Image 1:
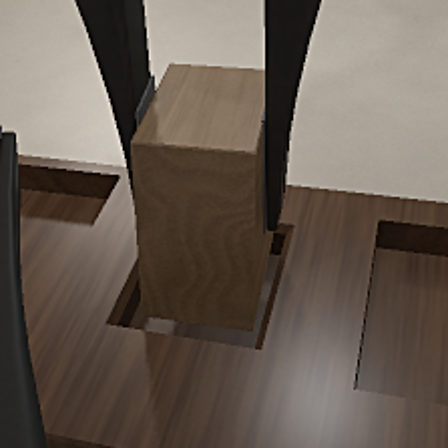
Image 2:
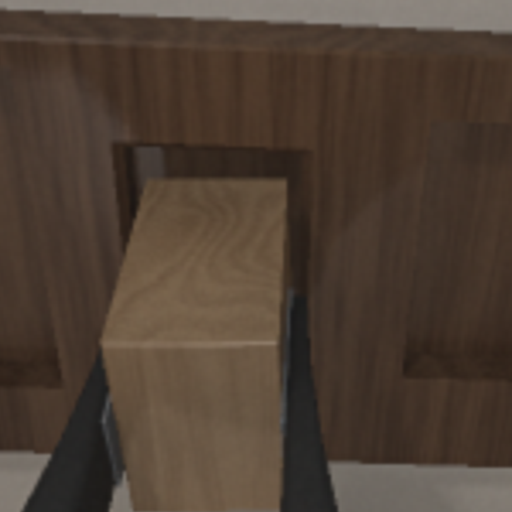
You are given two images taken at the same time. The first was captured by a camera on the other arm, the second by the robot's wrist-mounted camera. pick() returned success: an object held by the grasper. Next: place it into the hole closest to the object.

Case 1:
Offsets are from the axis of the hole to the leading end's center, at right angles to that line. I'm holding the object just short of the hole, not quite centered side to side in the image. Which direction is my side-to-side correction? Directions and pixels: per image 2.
Leftward.
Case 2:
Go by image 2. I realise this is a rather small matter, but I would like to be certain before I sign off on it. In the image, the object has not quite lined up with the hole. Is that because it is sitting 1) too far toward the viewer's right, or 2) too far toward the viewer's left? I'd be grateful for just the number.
1
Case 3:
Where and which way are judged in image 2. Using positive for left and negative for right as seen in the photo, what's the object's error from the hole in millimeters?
-1.9 mm
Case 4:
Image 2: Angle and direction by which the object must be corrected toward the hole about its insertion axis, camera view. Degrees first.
3° clockwise
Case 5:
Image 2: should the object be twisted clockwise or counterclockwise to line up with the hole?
clockwise
